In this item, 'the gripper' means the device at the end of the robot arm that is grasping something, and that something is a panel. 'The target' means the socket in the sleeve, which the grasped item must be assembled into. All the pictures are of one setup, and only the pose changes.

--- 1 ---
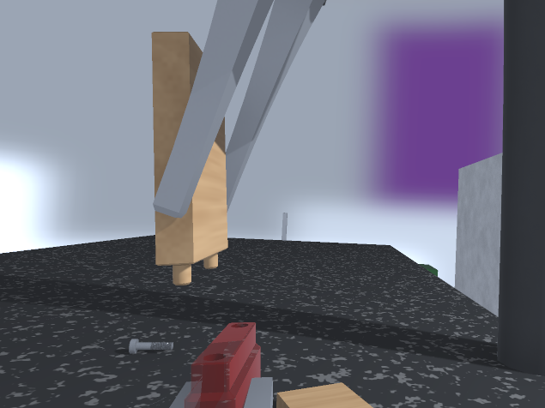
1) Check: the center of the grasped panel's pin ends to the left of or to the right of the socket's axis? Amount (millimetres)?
Left, 9 mm
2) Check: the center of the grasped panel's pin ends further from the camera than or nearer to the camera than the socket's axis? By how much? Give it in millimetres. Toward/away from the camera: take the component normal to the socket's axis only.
Further, 11 mm
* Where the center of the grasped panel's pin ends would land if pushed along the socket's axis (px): (198, 333)
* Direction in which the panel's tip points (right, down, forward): [0.03, 1.00, -0.03]

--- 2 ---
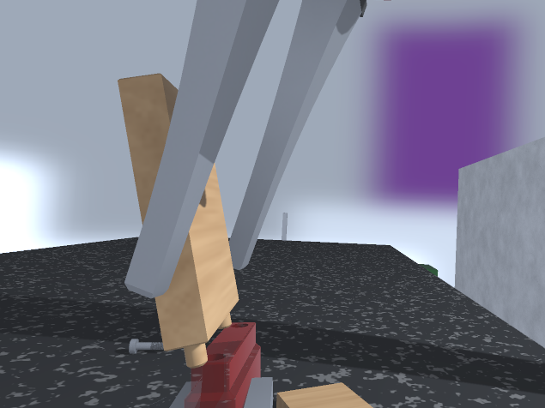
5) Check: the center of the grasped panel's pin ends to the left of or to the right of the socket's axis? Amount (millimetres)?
Left, 4 mm
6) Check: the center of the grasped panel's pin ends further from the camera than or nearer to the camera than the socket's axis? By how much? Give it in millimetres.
Nearer, 7 mm
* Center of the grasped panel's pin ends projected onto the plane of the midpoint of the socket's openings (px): (212, 347)
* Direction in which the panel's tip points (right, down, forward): [0.18, 0.98, -0.02]

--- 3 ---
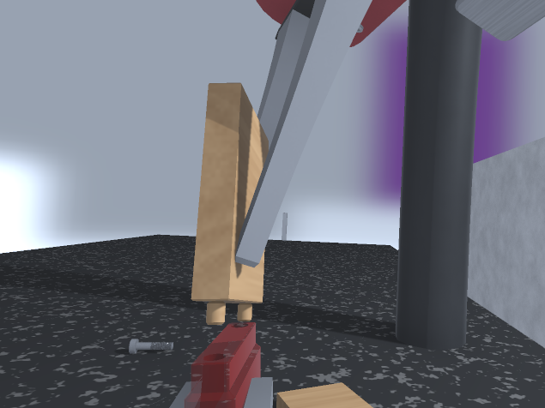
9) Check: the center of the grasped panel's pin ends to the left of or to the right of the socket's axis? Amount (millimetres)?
Right, 1 mm
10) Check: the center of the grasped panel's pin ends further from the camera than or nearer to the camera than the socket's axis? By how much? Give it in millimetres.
Further, 4 mm
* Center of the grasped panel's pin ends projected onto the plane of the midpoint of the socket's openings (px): (231, 335)
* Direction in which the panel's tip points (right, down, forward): [0.01, 0.97, -0.26]

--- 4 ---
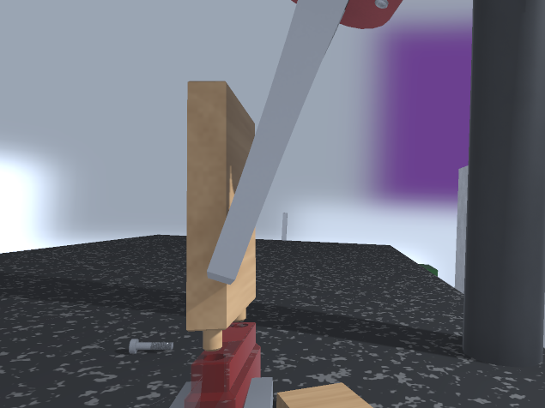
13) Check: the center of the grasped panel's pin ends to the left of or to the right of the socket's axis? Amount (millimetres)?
0 mm
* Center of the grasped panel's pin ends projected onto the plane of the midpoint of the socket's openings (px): (227, 339)
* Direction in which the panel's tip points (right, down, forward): [0.02, 1.00, -0.07]

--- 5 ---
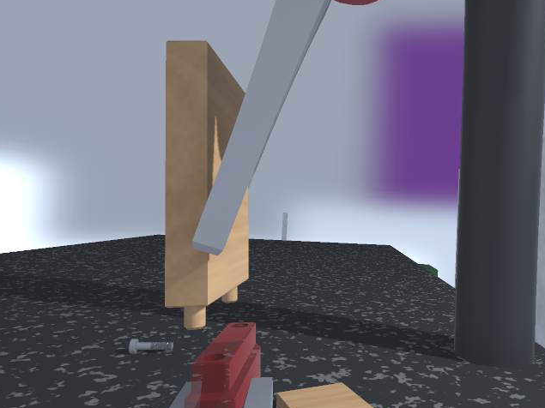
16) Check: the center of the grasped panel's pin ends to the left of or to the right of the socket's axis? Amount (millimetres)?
Left, 4 mm
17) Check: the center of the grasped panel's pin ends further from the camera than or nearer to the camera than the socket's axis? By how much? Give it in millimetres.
Nearer, 6 mm
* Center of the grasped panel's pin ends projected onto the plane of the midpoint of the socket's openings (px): (214, 346)
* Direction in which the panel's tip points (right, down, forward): [0.02, 1.00, -0.06]

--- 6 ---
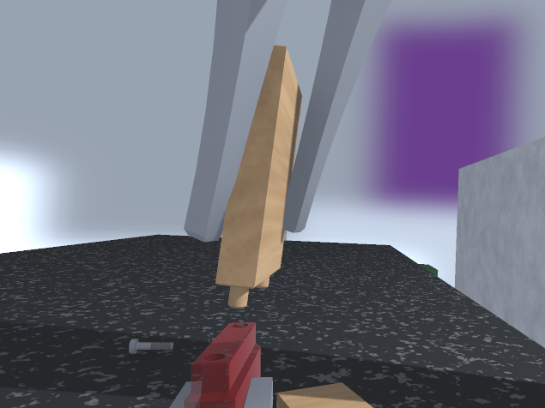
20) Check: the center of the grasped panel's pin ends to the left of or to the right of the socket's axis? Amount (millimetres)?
Right, 6 mm
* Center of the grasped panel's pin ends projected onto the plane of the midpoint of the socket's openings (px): (250, 337)
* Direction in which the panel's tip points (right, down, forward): [-0.12, 0.99, -0.07]

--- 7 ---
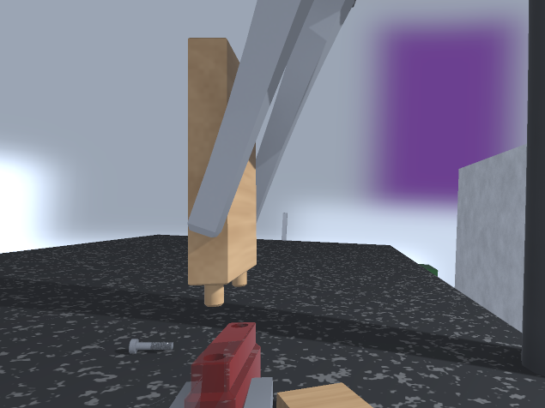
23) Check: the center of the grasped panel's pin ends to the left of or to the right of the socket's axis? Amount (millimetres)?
0 mm
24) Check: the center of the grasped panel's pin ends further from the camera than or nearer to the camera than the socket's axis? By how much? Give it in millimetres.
0 mm
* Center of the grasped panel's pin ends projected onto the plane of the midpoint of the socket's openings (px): (228, 339)
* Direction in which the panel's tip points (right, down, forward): [0.02, 1.00, -0.06]

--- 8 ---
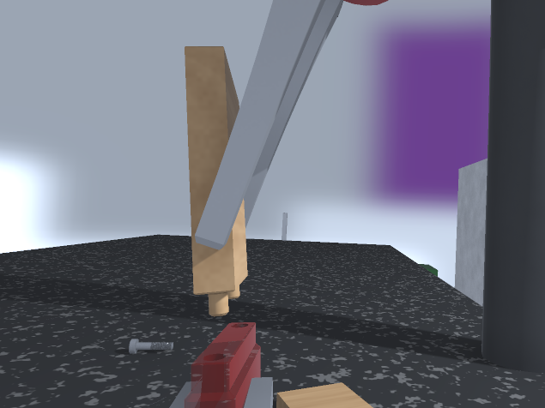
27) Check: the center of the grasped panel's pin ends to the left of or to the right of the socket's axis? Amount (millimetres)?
Left, 1 mm
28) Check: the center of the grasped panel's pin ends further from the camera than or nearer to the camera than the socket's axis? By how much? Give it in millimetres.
Nearer, 2 mm
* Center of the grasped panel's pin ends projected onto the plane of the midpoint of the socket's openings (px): (226, 341)
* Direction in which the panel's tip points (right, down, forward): [0.07, 0.99, -0.10]
